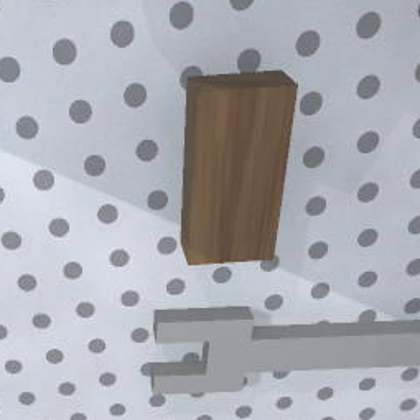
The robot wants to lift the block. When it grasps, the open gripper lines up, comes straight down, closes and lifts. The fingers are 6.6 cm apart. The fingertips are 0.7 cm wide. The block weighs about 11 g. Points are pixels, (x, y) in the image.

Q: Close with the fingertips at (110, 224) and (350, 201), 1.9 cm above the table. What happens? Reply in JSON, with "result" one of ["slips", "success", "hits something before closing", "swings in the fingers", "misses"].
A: {"result": "misses"}
